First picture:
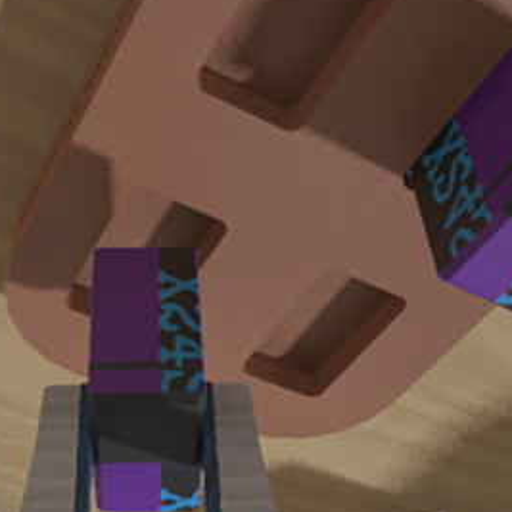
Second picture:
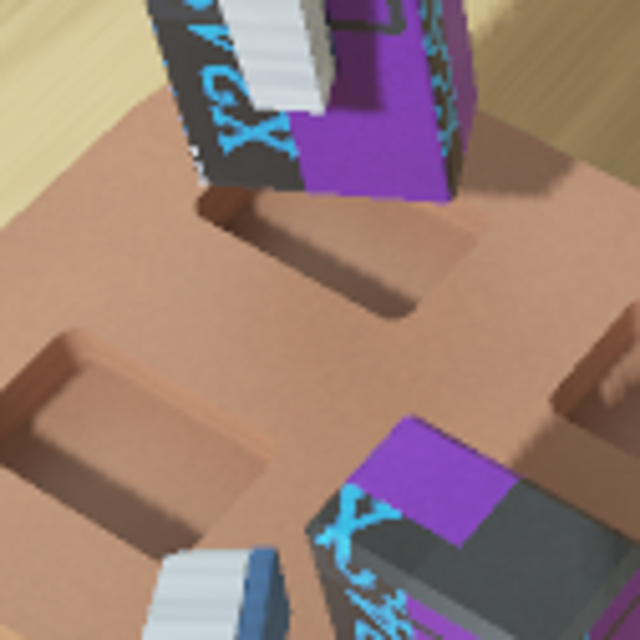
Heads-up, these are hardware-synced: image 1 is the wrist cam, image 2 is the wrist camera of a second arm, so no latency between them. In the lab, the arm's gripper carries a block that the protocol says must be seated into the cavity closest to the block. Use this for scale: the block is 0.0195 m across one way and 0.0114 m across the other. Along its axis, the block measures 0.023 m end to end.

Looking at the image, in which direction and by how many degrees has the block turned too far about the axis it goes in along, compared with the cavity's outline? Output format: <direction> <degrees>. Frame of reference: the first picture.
counterclockwise 27
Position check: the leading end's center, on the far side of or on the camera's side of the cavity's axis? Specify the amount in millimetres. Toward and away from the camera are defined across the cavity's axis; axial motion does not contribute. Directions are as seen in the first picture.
1.2 mm to the camera's side
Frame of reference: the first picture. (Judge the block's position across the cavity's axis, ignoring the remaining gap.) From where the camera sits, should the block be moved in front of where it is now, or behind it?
behind
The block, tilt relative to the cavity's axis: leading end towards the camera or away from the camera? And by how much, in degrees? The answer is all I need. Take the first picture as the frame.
0°
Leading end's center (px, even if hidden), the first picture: (145, 307)
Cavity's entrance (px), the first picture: (142, 267)
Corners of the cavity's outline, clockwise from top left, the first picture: (133, 182), (232, 225), (150, 339), (60, 305)
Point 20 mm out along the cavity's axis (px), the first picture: (140, 385)
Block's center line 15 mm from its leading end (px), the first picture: (146, 404)
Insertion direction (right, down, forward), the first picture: [0.02, -0.76, 0.65]
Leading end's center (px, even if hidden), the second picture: (341, 144)
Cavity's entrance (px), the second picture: (342, 213)
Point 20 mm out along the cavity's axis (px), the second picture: (304, 28)
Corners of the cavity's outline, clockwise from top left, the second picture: (186, 209), (290, 107), (499, 217), (398, 327)
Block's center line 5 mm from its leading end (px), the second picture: (331, 98)
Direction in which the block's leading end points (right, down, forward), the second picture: [0.02, 0.49, 0.87]
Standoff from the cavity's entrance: 8.7 mm
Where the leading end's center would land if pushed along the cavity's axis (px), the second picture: (356, 219)
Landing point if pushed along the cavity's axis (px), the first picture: (146, 259)
